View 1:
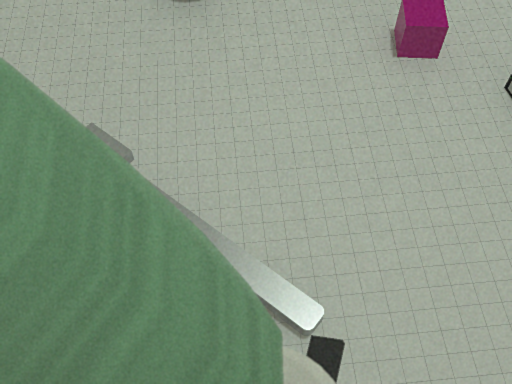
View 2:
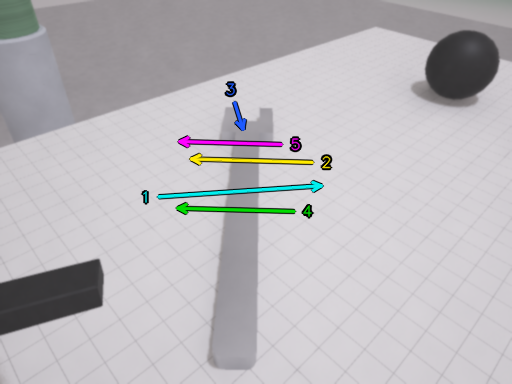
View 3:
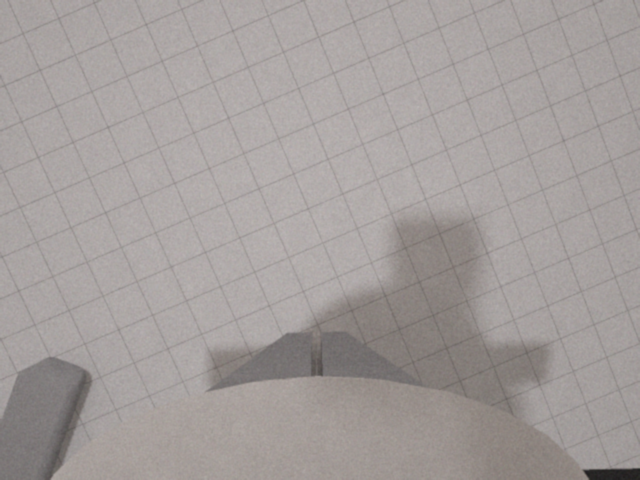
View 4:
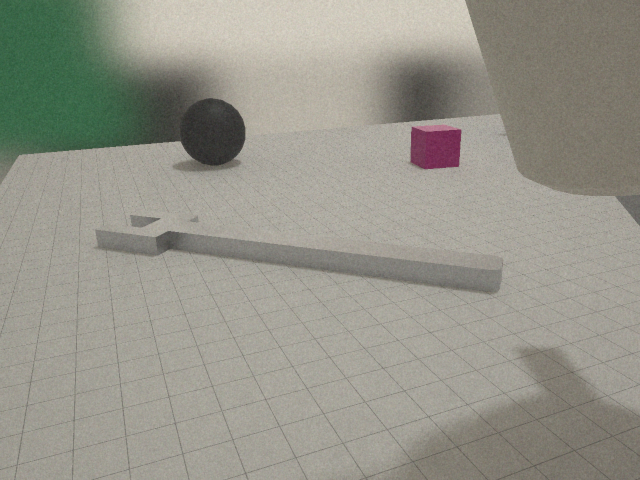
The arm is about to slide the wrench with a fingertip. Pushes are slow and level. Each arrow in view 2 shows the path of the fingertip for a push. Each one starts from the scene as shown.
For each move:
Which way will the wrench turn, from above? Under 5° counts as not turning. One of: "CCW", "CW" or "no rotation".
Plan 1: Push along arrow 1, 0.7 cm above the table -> CCW
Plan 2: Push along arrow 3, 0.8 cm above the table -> no rotation
